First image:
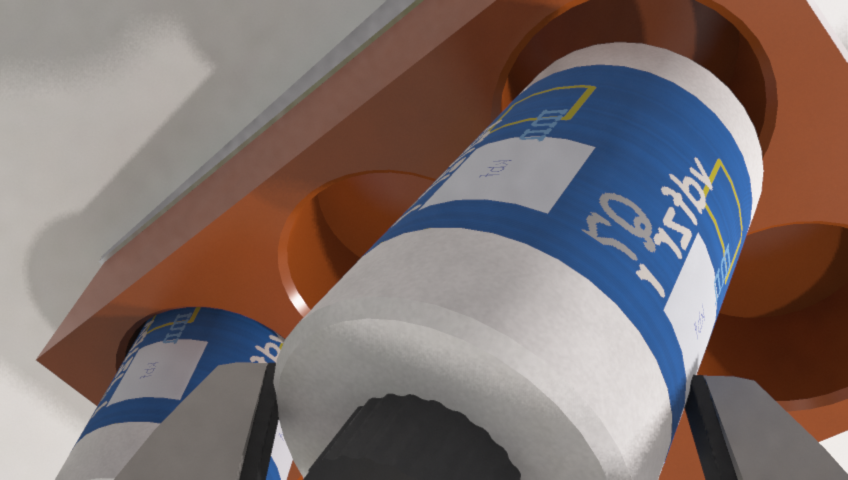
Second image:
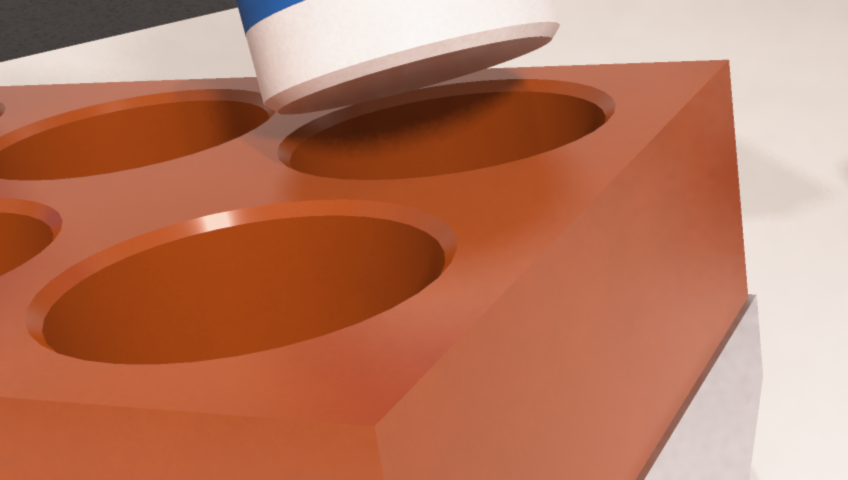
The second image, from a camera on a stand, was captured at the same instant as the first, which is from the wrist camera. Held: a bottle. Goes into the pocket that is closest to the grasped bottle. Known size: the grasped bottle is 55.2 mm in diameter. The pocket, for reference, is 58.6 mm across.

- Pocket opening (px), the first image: (630, 121)
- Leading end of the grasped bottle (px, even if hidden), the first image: (630, 161)
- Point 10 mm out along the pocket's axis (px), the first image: (633, 143)
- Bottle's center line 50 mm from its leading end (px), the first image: (552, 285)
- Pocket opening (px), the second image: (445, 124)
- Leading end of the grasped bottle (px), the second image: (415, 76)
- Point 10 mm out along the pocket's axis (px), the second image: (437, 72)
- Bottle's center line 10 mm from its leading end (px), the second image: (400, 23)
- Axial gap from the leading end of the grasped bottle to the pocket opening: 10.2 mm
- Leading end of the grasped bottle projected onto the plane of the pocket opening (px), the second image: (423, 130)
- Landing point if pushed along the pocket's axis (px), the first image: (627, 139)
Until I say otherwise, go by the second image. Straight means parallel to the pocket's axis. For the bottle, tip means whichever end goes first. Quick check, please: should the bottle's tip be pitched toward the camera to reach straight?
No
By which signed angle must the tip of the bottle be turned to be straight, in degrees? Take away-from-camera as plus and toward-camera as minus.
+18.5°
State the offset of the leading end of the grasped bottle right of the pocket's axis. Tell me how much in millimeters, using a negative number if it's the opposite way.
-4.2
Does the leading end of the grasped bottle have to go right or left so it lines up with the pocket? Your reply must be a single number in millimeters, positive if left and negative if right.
-4.2
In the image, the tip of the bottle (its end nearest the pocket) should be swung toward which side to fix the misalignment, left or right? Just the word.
left
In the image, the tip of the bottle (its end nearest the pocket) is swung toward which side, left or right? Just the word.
right
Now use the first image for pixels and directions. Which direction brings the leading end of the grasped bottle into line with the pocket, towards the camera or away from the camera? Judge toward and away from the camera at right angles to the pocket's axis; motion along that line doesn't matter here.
Towards
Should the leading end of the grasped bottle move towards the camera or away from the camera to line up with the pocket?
Towards
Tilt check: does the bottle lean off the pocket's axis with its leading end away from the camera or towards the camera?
Away
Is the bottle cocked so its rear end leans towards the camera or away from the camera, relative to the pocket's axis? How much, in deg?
Towards, 5.7°
